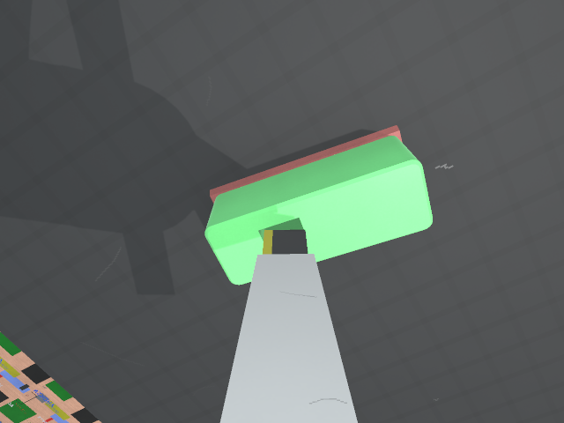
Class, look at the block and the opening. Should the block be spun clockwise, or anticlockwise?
anticlockwise
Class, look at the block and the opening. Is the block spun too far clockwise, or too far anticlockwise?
clockwise
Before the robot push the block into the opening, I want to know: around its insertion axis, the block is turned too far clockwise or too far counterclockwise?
Too far clockwise
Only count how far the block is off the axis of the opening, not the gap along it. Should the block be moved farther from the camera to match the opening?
Yes
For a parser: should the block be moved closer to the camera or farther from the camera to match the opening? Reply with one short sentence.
It should be moved farther from the camera.
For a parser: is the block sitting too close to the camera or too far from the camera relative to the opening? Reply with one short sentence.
It is too close to the camera.
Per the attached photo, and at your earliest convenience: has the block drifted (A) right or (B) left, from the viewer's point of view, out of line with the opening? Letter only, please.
A
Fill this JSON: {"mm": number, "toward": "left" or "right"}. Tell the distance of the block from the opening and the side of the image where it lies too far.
{"mm": 1.1, "toward": "right"}
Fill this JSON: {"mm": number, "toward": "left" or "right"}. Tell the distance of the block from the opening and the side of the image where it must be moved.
{"mm": 1.1, "toward": "left"}
